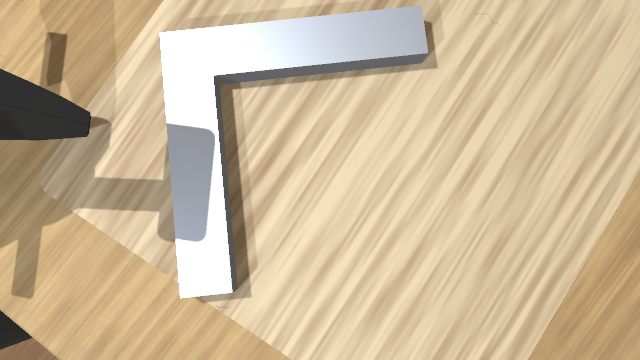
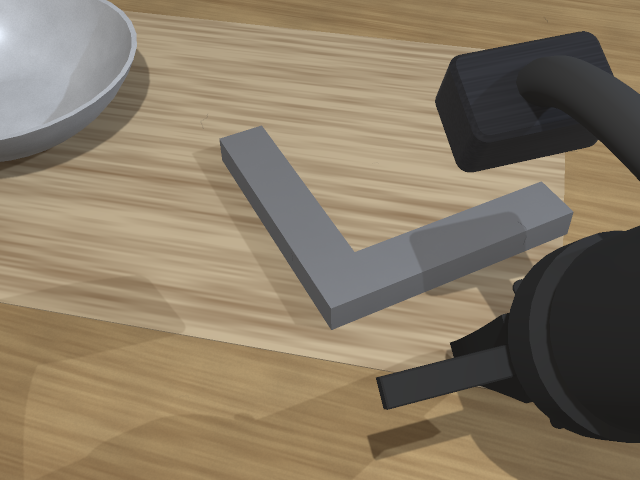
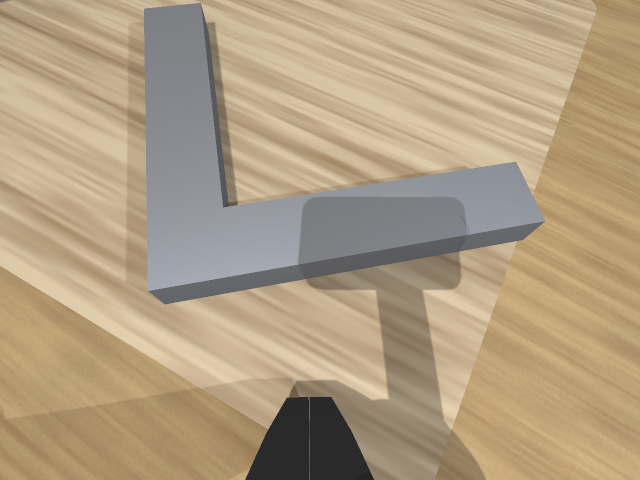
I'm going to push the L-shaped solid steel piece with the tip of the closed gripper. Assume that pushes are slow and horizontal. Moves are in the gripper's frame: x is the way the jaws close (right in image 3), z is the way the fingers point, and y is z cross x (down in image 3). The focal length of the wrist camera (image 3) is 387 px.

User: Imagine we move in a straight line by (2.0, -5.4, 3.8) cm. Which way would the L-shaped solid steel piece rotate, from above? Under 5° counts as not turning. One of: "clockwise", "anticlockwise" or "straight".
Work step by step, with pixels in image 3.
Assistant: The push goes from (309, 417) to (364, 216).
In image 3, it goes mostly up.
The center of mass is at (267, 171).
The push's line passes right of the center of mass.
Pushing up, right of the center of mass, turns it counterclockwise.
Answer: anticlockwise
